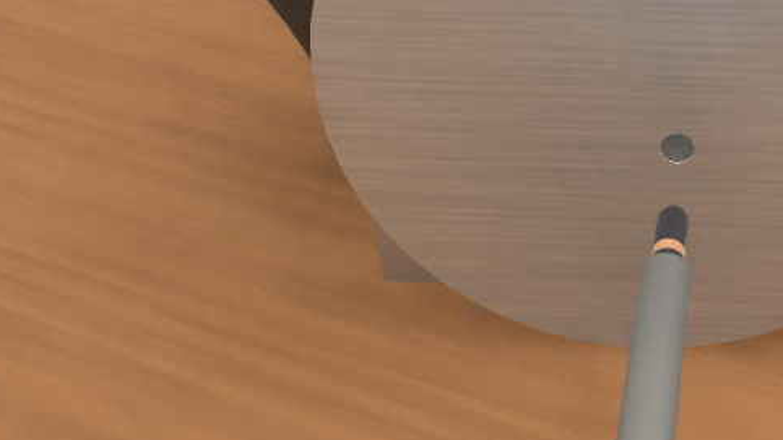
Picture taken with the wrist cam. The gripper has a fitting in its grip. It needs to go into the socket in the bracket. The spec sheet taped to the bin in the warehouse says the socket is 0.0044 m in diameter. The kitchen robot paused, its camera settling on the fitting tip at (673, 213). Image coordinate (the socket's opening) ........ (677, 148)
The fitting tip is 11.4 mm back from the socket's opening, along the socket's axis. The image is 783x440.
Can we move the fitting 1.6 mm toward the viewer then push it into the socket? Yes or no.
No. Tilt the fitting's rear end 3 degrees to the right, pivoting on its tip. Then make that move, and slide it straight in.
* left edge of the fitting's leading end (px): (663, 212)
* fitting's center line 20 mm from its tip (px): (659, 327)
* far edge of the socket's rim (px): (676, 162)
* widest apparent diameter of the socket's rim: 34 px
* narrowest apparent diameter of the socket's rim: 28 px
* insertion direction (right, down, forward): [0.04, -0.74, 0.68]
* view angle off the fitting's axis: 40 degrees
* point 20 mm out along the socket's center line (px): (674, 248)
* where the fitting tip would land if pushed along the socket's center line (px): (675, 158)
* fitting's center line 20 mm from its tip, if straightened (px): (670, 325)
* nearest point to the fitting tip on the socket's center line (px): (675, 203)
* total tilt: 4 degrees
